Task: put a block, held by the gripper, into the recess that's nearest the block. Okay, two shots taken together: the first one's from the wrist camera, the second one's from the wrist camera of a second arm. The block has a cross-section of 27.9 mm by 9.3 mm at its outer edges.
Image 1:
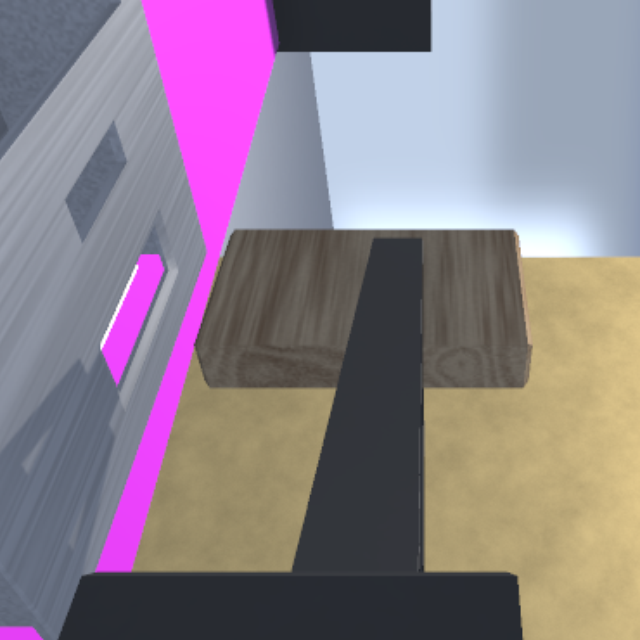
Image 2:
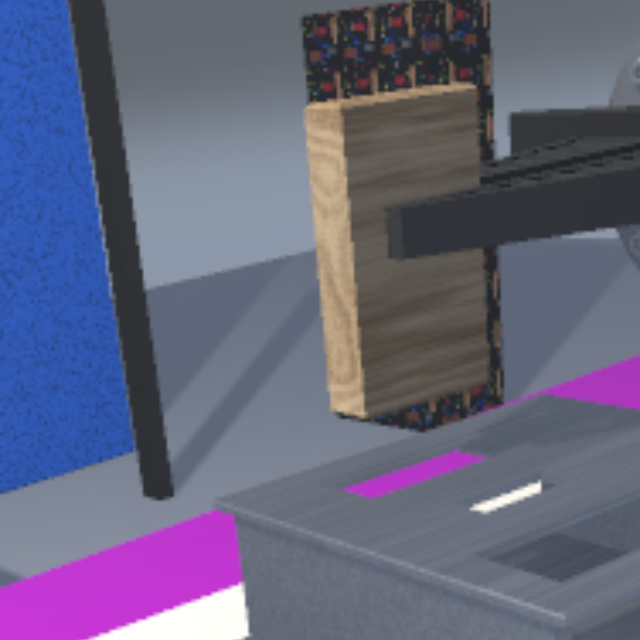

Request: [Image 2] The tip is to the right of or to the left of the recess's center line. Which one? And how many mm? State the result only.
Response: 0.0 mm

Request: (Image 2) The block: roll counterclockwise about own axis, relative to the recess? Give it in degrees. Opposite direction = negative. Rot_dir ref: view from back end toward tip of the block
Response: -1

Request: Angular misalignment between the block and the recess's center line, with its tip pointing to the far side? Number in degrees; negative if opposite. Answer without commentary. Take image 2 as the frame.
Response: 0

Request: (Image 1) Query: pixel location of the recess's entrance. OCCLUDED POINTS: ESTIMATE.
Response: (143, 303)

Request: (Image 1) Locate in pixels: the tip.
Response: (218, 303)

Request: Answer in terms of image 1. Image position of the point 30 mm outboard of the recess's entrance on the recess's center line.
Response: (329, 303)

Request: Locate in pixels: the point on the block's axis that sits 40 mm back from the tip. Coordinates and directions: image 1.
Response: (466, 303)

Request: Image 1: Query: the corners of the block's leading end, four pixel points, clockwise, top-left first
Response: (230, 235), (238, 270), (204, 380), (193, 344)

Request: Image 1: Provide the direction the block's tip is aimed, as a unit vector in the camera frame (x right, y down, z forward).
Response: [-1.00, 0.00, 0.00]

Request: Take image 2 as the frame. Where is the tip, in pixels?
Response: (411, 399)

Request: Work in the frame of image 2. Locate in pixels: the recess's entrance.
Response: (415, 467)

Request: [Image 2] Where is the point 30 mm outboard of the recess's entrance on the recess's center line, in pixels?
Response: (404, 294)

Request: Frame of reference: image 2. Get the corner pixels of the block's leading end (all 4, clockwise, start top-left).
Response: (337, 413), (452, 380), (482, 385), (366, 420)

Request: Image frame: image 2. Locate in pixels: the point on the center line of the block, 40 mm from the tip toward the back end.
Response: (395, 154)

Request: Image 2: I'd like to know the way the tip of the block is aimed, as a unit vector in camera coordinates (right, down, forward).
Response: [0.11, 0.91, 0.40]

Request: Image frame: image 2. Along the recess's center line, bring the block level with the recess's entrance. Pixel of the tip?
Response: (415, 466)

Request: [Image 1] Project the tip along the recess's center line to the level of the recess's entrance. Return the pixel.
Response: (143, 303)
